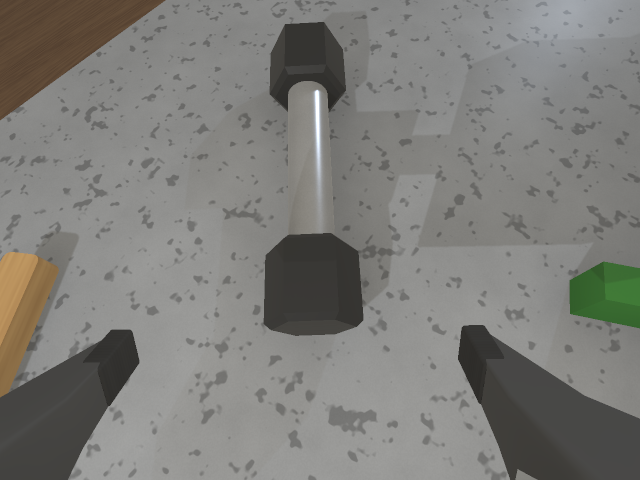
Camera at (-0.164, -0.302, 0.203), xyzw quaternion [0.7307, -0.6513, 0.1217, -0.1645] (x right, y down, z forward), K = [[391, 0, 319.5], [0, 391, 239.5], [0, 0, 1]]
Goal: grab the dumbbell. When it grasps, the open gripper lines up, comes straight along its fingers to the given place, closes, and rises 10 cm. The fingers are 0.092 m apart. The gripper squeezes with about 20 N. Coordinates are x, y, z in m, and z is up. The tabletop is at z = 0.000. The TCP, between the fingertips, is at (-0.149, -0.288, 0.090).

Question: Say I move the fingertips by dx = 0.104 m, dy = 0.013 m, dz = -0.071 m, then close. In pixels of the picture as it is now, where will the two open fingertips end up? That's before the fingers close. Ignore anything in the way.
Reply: (229, 174) and (394, 170)

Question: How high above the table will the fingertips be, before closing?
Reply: 0.018 m

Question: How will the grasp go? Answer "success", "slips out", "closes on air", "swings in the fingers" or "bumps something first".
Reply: success

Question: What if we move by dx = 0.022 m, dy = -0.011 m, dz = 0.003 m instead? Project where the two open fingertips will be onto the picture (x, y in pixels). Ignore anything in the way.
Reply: (190, 274) and (498, 269)

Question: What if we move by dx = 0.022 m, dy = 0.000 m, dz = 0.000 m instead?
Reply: (158, 275) and (457, 270)

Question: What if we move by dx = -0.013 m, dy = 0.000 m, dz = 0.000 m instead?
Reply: (122, 395) and (460, 393)

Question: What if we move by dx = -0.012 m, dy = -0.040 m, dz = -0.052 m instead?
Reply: (286, 410) and (526, 408)

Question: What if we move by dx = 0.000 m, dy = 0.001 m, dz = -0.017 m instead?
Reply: (158, 353) and (441, 350)

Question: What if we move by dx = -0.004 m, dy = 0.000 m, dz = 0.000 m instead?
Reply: (132, 362) and (459, 358)

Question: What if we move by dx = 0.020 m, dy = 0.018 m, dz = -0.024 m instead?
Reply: (137, 293) and (388, 289)

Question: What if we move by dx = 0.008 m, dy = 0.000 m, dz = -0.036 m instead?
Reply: (187, 338) and (430, 335)
